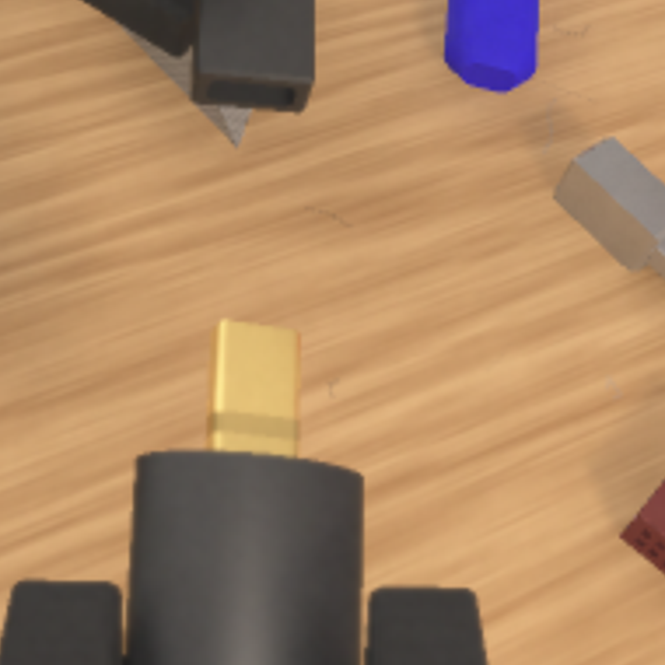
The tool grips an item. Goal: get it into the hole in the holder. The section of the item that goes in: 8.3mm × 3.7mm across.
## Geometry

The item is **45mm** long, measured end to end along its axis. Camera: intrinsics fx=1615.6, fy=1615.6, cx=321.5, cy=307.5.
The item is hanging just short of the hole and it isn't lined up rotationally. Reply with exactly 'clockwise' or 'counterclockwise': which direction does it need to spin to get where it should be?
counterclockwise
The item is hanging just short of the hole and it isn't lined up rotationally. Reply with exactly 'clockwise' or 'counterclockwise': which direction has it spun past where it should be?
clockwise
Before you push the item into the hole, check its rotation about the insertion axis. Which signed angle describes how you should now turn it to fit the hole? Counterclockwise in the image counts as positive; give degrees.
+9°
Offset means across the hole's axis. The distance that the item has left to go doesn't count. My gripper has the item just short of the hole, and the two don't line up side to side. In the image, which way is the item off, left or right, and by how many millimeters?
Right, 1.0 mm
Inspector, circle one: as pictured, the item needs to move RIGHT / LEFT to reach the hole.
Left
